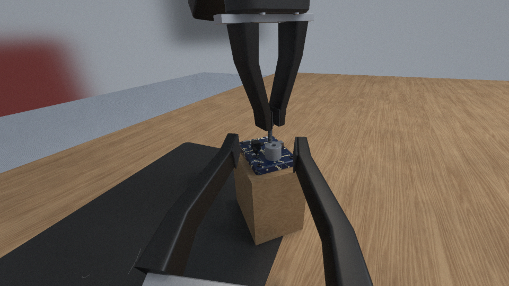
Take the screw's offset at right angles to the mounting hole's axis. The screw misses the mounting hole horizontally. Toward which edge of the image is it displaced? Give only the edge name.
left

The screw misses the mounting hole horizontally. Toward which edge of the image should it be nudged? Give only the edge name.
right

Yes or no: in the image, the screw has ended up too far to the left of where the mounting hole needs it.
Yes
